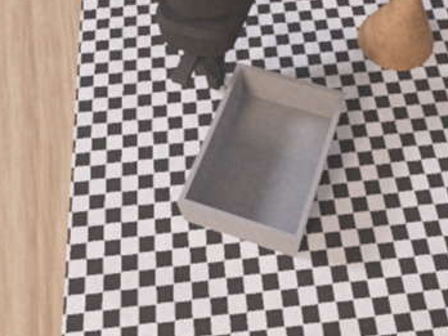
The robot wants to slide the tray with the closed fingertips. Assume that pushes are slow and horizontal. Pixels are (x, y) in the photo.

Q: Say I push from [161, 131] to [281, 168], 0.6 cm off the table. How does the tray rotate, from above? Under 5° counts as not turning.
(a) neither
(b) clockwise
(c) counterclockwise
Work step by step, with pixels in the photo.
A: In the photo, it goes mostly right.
The center of mass is at [265, 159].
The push's line passes through the center of mass.
Pushing right, through the center of mass, slides it with almost no turn.
Answer: a
